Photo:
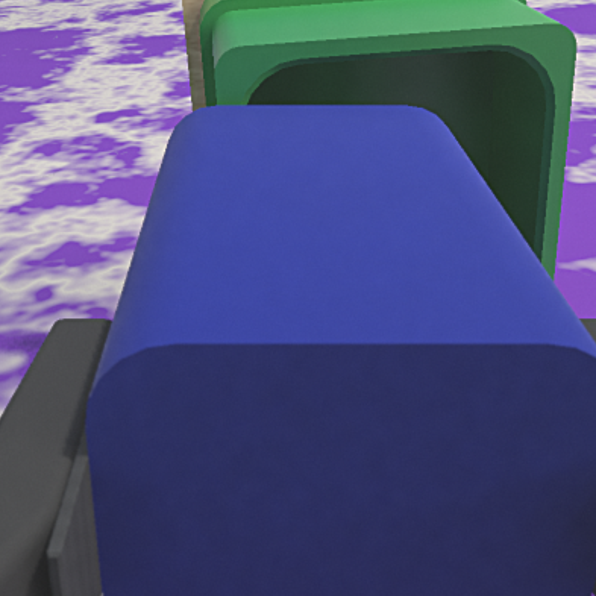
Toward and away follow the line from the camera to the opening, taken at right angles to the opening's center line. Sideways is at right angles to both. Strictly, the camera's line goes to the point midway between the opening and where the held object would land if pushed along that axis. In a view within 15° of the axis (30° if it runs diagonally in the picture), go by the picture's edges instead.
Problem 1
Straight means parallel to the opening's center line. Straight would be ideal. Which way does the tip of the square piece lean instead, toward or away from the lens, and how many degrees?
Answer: Away from the lens, 2.1°
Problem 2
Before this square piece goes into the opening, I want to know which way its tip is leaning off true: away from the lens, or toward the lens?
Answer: Away from the lens
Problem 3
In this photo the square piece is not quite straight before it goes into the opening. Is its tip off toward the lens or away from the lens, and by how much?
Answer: Away from the lens, 2.1°
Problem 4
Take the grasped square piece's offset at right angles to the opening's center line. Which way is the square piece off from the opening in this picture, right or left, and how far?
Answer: Left, 14 mm
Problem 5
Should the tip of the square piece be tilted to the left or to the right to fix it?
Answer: The tip should be tilted to the left.
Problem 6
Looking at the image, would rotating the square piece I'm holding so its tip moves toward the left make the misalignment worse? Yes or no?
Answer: No
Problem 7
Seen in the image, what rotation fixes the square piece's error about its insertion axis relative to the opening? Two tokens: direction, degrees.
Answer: anticlockwise 3.5
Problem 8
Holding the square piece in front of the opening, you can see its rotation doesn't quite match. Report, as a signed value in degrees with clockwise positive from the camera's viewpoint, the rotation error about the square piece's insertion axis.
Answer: +3.5 degrees
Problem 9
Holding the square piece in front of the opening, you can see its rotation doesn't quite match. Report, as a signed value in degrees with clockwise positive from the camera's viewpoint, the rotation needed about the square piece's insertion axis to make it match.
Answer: -3.5 degrees
